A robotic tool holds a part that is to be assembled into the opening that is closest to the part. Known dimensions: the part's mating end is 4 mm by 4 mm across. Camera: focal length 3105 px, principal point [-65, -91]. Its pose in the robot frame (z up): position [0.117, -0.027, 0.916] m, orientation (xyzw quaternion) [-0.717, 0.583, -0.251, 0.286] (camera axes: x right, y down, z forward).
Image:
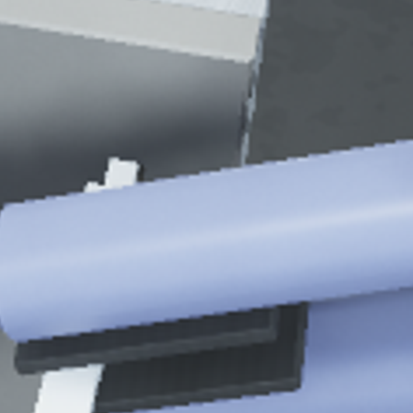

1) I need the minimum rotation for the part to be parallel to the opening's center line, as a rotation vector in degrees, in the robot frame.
[0, 4, 2]

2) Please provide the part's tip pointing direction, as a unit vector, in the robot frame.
[1.00, -0.04, 0.06]

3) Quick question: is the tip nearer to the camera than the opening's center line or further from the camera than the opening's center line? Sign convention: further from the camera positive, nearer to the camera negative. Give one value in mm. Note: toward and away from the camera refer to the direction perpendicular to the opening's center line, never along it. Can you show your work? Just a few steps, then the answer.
Tip at [124, 169], opening at [127, 173]
Gap along the axis ≈ 7.0 mm
Pushed straight in, it lands at [131, 132]
Its miss has a component of 41.2 px nearer to the camera
Scale that way ≈ 4.61 px/mm
Offset = 41.2 / 4.61 = 8.9 mm
Final answer: -8.9

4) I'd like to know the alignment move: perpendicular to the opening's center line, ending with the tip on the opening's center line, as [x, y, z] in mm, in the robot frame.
[0.0, -0.1, -9.0]

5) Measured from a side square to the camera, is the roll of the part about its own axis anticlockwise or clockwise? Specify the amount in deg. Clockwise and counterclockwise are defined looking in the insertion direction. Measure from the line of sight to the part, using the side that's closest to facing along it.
Hard to tell from this view: somewhere between 20 deg clockwise and 25 deg anticlockwise. I'd look again from closer, or from another side.

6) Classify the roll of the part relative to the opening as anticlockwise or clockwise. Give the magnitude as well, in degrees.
Hard to tell from this view: somewhere between 14 deg clockwise and 31 deg anticlockwise. A closer look or another angle would help.

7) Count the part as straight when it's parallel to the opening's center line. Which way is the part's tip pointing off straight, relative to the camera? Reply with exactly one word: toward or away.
toward

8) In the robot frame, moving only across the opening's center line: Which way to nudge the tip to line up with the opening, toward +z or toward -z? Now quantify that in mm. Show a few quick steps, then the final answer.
Move to the right ≈ 0.6 mm, along [0.00, -1.00, -0.06]
Move further from the camera ≈ 8.9 mm, along [0.00, 0.06, -1.00]
z: 0.6 × -0.06 + 8.9 × -1.0 = -8.9 mm
Final answer: -z, 8.9 mm

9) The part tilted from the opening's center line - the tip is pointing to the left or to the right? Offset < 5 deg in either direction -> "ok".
ok

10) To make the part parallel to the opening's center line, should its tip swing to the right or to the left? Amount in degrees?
left, 2 deg
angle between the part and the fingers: 96 deg
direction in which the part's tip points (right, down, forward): [0.23, -0.73, 0.64]
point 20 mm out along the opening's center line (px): [106, 282]
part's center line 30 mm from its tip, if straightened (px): [89, 340]
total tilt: 4 deg
